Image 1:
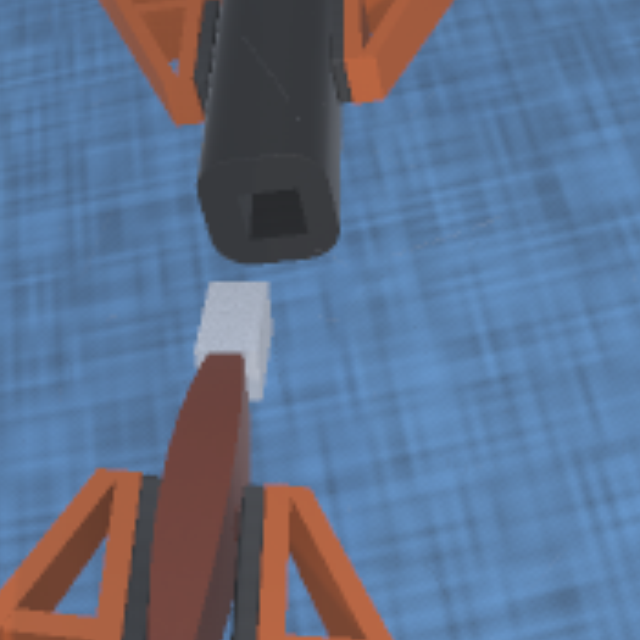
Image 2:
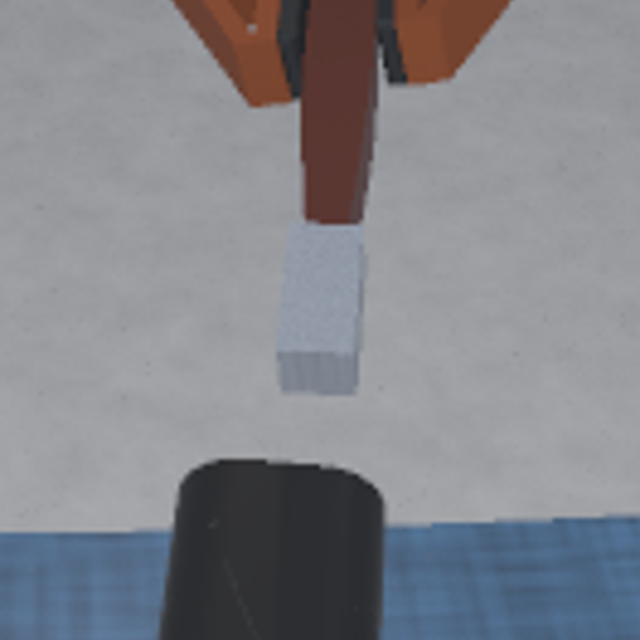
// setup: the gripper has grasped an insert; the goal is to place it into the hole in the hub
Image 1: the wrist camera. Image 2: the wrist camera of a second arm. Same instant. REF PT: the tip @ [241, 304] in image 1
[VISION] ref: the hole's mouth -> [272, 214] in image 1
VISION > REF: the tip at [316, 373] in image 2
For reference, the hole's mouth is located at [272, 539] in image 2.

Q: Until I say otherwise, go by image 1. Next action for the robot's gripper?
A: Tilt the insert's tail end 3° right and 11° to the far side, pivoting on its tip. Roll it 6° counterclockwise, as seen from its tail end. Shift the insert 2.6 mm right and 1.3 mm to the far side. Then slide it straight in.

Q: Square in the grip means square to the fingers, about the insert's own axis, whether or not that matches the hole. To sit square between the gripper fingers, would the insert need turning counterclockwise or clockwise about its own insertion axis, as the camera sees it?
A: Clockwise

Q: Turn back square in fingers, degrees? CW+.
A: +10°
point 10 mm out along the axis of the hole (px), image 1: [268, 277]
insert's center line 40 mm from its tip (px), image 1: [191, 578]
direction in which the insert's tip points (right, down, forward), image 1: [0.08, -0.41, 0.91]
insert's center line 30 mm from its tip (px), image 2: [341, 86]
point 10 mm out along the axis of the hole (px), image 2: [282, 439]
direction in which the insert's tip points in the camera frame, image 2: [-0.06, 0.74, -0.67]
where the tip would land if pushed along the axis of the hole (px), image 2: [305, 525]
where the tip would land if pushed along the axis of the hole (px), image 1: [250, 204]

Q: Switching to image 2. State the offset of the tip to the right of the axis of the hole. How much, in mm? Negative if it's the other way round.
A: 2.2
